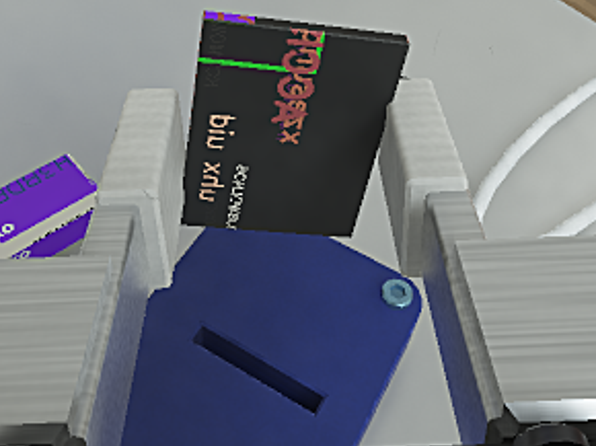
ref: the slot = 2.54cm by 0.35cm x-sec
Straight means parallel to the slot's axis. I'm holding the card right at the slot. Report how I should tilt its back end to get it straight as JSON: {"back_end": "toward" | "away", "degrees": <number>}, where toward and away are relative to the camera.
{"back_end": "toward", "degrees": 11}
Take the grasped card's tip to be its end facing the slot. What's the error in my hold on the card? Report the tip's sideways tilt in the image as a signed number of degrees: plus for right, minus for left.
-5°
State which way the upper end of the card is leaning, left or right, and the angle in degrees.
Right, 5 degrees
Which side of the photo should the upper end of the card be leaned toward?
The left.
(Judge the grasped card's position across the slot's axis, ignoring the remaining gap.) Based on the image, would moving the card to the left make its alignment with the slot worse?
Yes
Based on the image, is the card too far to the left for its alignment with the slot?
Yes
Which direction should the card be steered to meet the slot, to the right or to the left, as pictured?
It should be steered to the right.
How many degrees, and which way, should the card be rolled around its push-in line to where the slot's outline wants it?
32° clockwise.
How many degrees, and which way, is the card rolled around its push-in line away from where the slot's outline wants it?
32° counterclockwise.
